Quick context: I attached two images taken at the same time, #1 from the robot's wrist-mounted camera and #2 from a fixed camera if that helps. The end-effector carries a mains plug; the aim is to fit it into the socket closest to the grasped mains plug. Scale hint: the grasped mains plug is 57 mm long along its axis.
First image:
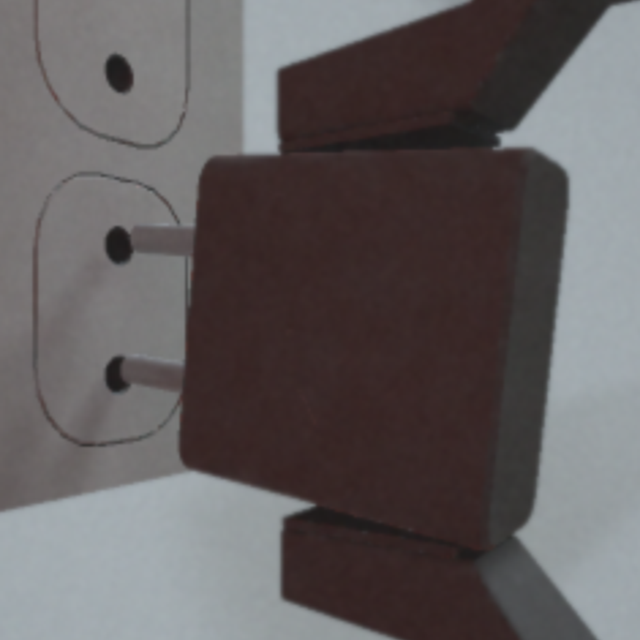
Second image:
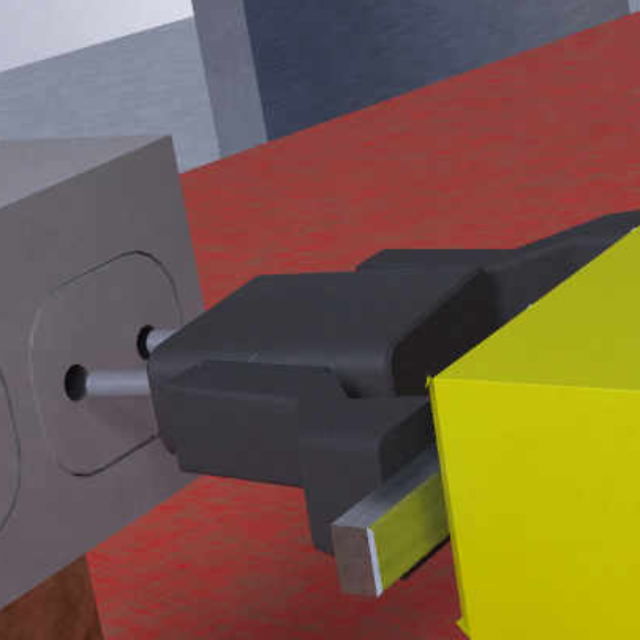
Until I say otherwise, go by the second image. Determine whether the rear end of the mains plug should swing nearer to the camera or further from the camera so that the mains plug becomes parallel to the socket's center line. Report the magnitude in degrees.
nearer, 6°

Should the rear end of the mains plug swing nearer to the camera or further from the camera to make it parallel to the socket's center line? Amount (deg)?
nearer, 6°

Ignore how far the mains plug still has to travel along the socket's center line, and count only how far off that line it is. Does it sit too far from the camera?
No.

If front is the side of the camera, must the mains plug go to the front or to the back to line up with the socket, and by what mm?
To the back, 1.0 mm.

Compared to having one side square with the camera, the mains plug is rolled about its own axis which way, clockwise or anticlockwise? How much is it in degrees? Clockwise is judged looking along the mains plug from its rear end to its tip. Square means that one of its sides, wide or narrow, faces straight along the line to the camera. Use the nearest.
anticlockwise, 20°
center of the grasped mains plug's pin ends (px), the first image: (133, 303)
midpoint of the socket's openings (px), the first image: (119, 310)
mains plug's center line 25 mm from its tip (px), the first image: (275, 320)
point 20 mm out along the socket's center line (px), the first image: (227, 308)
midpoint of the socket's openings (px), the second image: (113, 362)
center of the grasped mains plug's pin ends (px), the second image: (122, 363)
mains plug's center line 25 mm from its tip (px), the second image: (259, 360)
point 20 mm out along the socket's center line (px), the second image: (214, 365)
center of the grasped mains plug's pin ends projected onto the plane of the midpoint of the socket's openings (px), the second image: (108, 363)
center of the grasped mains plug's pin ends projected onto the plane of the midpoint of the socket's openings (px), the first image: (120, 303)
